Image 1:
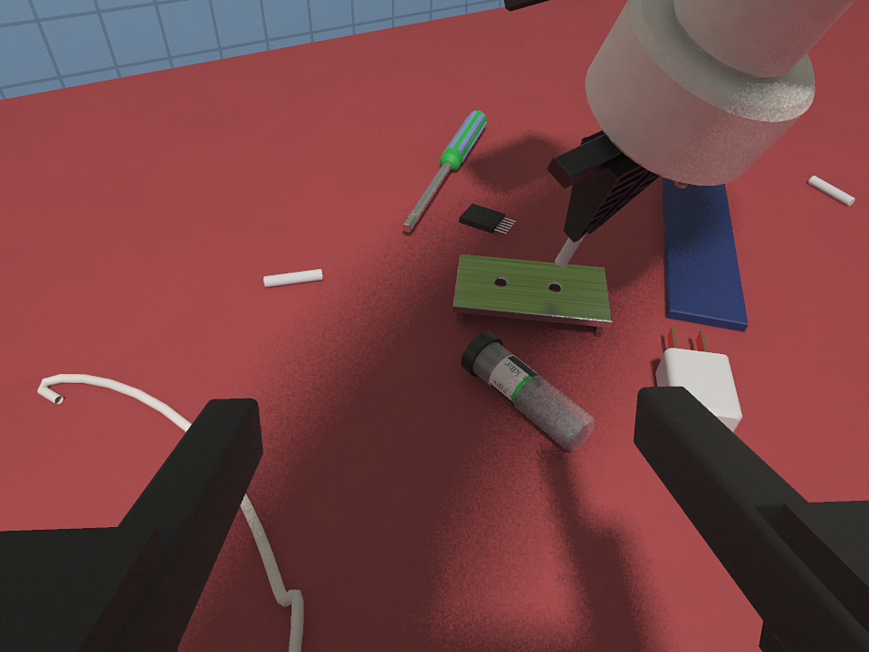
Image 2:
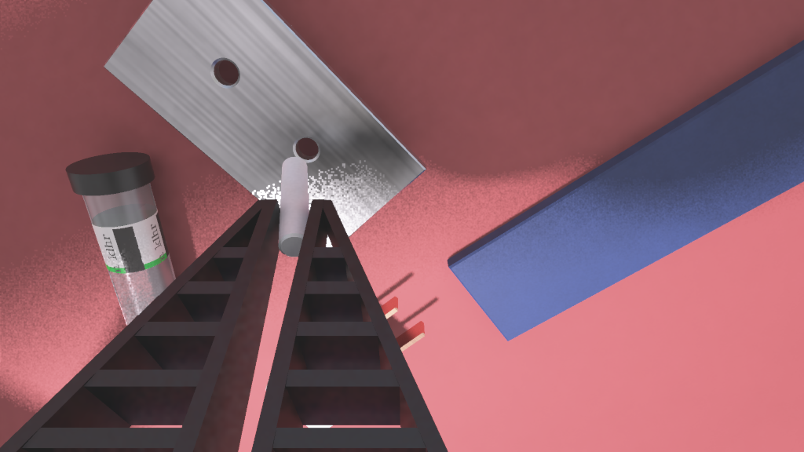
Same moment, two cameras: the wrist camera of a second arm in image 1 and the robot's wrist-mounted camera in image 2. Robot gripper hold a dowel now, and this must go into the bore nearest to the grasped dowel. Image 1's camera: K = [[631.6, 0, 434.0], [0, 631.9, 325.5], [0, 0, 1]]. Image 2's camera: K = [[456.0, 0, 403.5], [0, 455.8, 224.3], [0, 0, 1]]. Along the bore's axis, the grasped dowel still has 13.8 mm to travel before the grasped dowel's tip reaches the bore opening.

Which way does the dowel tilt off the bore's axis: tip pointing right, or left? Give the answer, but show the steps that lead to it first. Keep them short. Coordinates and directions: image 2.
Tip at (294, 166)
20 mm back along its center line: (294, 219)
If it were straight, that would be at (271, 200)
The difference has a component of 19.3 px right
At about 5.27 px/mm, that's 19.3 / 5.27 = 3.7 mm
Its back end leans asin(3.7 / 20) = 11° that way, so its tip points left
=> left

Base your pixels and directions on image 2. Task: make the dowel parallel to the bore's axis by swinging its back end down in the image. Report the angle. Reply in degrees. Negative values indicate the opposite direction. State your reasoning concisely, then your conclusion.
Tip at (294, 166)
20 mm back along its center line: (294, 219)
If it were straight, that would be at (271, 200)
The difference has a component of 20.5 px down in the image
At about 4.87 px/mm, that's 20.5 / 4.87 = 4.2 mm
Its back end leans asin(4.2 / 20) = 12° that way, so its tip points up in the image
=> -12
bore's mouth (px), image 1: (555, 286)
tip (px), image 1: (559, 263)
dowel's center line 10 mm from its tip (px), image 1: (569, 247)
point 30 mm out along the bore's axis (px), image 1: (566, 234)
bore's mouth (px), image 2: (306, 149)
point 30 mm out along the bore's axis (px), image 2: (276, 193)
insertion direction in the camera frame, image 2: [0.00, -0.43, 0.90]
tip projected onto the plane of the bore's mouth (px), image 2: (306, 149)
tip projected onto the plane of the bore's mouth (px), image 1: (555, 286)
